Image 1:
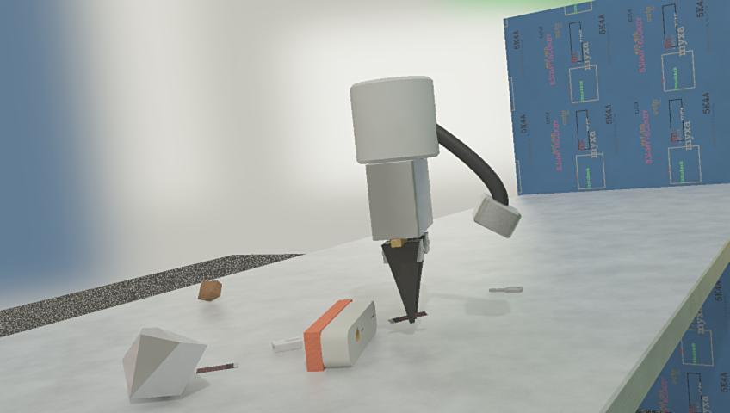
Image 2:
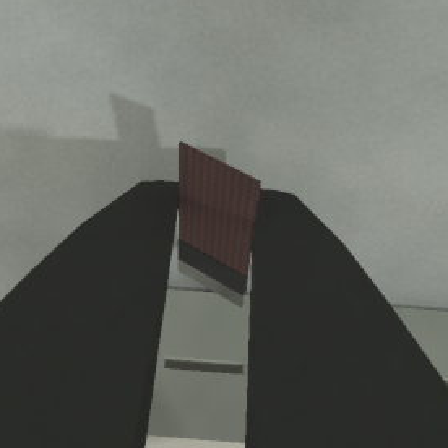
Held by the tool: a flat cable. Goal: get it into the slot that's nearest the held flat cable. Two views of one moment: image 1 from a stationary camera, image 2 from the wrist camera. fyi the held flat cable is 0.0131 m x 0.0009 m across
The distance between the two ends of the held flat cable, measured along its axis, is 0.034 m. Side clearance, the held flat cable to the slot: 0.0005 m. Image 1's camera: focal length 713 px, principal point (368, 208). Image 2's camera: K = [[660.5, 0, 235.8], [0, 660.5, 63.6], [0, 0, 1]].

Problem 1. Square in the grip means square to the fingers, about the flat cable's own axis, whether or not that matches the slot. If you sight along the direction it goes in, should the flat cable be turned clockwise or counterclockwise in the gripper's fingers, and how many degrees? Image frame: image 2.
Counterclockwise, 28 degrees
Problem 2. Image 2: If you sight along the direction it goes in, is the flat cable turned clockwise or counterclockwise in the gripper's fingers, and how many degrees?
Clockwise, 28 degrees
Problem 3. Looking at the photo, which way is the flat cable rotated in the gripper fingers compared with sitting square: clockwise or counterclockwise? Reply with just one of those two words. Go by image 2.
clockwise
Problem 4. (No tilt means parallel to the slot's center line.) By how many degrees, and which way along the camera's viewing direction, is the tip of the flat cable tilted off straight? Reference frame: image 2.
10° away from the camera
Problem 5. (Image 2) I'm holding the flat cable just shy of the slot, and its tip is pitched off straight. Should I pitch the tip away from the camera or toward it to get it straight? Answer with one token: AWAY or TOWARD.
TOWARD
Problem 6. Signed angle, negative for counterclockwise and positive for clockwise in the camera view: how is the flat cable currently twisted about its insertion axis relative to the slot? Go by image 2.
28°
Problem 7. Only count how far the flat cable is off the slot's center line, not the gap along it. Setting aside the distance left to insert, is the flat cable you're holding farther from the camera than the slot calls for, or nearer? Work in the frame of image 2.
Farther
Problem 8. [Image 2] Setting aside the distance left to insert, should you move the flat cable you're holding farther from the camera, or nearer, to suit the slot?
Nearer
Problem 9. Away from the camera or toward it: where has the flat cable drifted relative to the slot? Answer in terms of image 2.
Away from it
